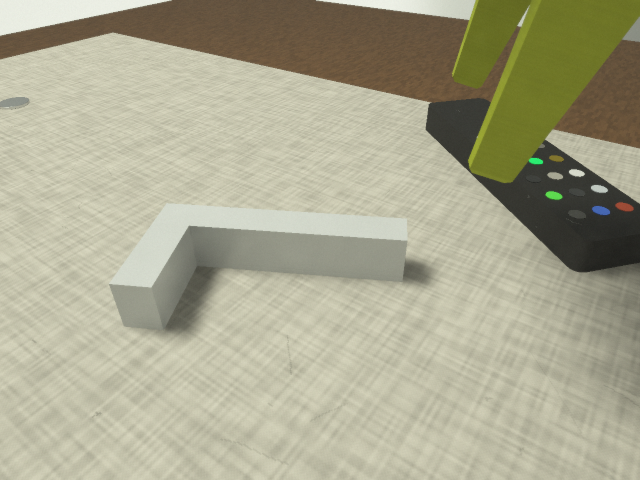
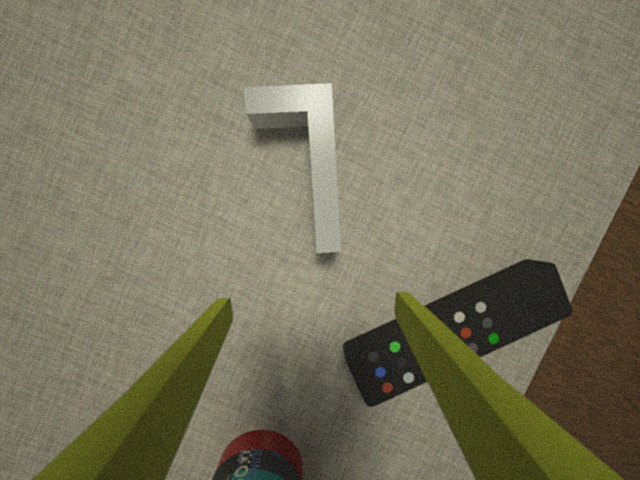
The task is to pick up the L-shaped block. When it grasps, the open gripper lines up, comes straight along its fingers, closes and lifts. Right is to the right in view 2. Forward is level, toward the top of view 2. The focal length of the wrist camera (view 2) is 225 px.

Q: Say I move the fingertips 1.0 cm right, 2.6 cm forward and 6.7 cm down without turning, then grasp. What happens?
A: It's held firmly, and lifts cleanly.

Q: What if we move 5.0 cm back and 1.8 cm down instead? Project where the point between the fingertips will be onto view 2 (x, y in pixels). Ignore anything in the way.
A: [314, 389]

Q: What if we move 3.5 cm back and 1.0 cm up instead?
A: [314, 405]

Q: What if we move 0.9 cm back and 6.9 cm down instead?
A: [313, 284]
